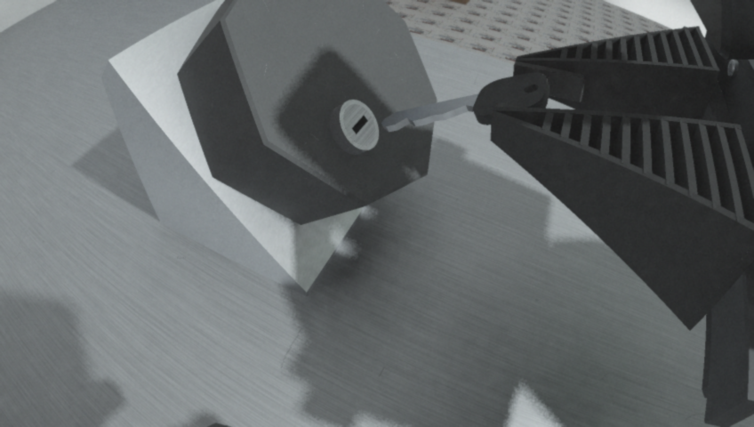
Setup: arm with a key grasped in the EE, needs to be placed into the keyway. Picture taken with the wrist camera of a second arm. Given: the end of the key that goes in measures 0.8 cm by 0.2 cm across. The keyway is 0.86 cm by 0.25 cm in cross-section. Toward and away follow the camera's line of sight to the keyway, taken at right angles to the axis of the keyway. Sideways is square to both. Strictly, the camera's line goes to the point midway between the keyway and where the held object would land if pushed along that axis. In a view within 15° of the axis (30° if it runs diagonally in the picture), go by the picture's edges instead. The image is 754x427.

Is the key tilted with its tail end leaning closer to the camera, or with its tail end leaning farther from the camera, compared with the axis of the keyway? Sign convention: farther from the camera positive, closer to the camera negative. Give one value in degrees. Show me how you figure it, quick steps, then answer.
If it were straight, the key would be seen about 53° from end-on
It's seen about 56° from end-on
Its tail end leans 56 - 53 = 3° farther from the camera, so its leading end points closer to the camera
So: 3
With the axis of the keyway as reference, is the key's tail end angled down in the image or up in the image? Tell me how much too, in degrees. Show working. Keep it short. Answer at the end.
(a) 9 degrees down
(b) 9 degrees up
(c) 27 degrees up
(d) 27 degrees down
Leading end at (384, 123)
30 mm back along its center line: (475, 104)
If it were straight, that would be at (467, 87)
The difference has a component of 18.4 px down in the image
At about 3.79 px/mm, that's 18.4 / 3.79 = 4.9 mm
Its tail end leans asin(4.9 / 30) = 9° that way, so its leading end points up in the image
So: a
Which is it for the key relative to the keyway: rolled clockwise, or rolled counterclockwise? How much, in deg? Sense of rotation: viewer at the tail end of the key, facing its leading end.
Counterclockwise, 4 degrees
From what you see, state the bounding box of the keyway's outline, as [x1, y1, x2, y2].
[351, 114, 368, 134]
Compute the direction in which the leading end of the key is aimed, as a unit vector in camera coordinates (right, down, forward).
[-0.79, 0.06, 0.60]
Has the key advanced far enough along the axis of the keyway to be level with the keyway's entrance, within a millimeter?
No
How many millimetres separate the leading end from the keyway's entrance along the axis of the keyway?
9.5 mm
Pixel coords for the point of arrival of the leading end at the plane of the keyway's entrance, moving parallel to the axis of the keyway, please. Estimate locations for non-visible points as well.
(362, 133)
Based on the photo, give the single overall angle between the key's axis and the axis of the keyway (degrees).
10 degrees
